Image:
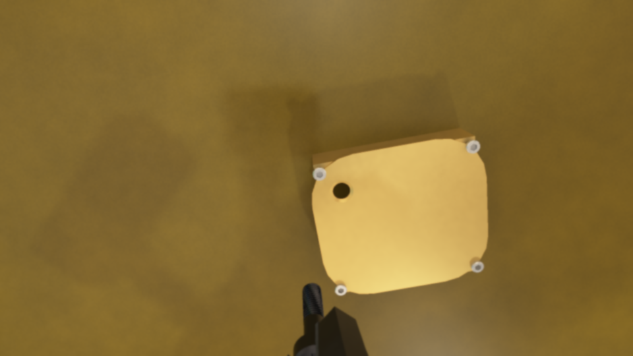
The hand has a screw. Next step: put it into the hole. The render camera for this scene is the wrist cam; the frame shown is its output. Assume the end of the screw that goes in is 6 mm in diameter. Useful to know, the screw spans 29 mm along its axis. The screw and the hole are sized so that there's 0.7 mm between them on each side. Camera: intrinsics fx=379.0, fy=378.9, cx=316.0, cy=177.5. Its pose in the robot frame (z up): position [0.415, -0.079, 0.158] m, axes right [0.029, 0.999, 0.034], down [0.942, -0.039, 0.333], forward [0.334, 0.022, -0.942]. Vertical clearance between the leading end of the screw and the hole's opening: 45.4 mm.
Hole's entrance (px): [341, 191]
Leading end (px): [311, 290]
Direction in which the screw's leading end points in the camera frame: [-0.06, -0.33, 0.94]
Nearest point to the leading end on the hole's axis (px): [356, 247]
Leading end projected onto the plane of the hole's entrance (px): [309, 224]
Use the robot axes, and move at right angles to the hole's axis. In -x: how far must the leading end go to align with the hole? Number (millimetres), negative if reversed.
14.4
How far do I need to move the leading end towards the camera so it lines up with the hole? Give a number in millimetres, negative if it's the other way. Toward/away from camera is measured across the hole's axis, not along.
12.9
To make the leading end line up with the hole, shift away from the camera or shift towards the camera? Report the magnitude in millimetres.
Towards, 12.9 mm
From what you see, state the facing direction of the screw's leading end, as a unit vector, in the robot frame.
[0.00, -0.02, -1.00]
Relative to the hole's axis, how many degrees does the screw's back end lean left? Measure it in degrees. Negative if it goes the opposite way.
-1
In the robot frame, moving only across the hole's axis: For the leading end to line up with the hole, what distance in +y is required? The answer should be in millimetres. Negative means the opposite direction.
13.8
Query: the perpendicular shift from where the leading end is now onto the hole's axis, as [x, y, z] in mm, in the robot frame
[-14.4, 13.8, 0.0]
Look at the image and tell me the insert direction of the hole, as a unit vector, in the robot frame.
[0.00, 0.00, -1.00]
